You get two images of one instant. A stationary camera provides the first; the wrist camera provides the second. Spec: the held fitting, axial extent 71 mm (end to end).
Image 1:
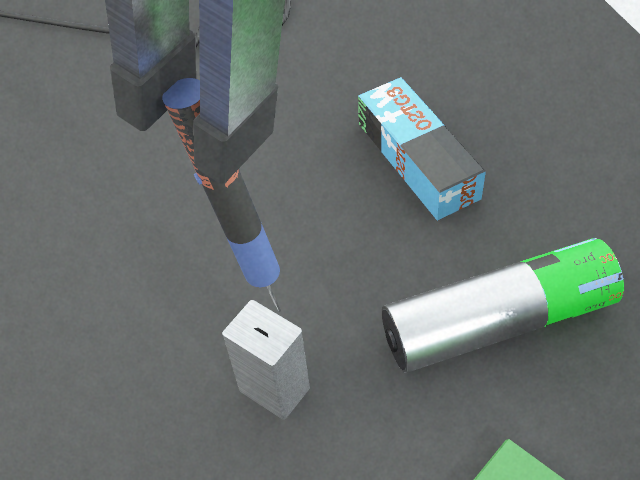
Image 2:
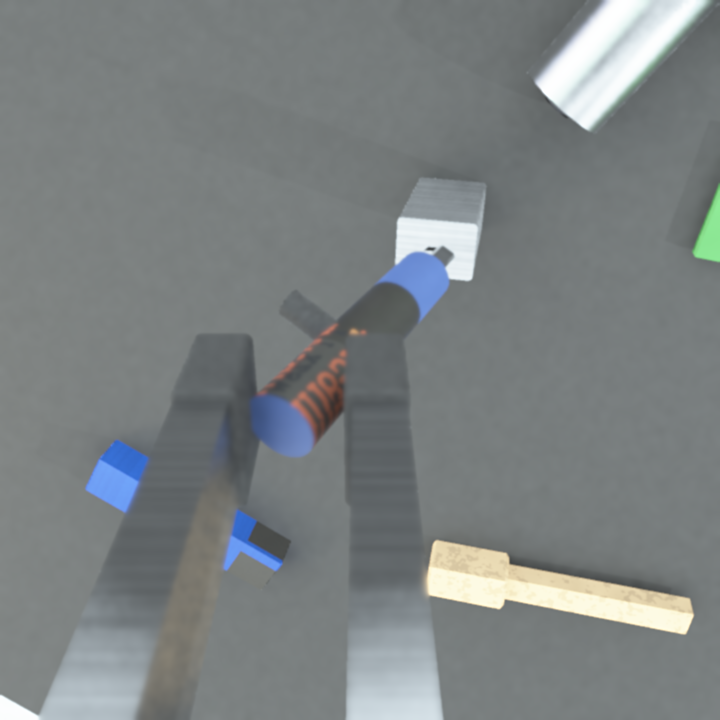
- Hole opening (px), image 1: (261, 331)
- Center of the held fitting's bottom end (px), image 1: (277, 307)
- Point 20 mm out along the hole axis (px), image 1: (253, 291)
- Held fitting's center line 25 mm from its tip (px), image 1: (249, 243)
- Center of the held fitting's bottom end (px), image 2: (447, 250)
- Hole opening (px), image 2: (435, 249)
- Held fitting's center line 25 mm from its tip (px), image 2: (404, 295)
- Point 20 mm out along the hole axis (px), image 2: (423, 283)
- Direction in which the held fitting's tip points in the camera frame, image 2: [0.41, -0.45, 0.79]
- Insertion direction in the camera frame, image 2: [0.21, -0.48, 0.85]
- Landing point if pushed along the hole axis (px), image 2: (452, 234)
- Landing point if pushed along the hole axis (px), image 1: (281, 327)

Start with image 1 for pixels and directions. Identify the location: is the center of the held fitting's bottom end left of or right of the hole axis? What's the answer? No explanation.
Right

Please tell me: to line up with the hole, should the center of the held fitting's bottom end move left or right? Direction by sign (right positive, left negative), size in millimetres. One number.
-5

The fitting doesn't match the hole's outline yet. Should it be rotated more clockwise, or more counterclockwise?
It should be rotated more counterclockwise.

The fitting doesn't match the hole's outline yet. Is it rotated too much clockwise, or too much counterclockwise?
It's rotated too much clockwise.

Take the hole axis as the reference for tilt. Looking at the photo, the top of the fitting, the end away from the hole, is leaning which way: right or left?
left

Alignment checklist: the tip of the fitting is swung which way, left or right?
right

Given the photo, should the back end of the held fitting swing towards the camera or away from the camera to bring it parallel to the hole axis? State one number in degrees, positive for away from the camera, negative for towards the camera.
-9

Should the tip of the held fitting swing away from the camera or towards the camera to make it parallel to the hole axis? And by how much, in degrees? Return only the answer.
9° away
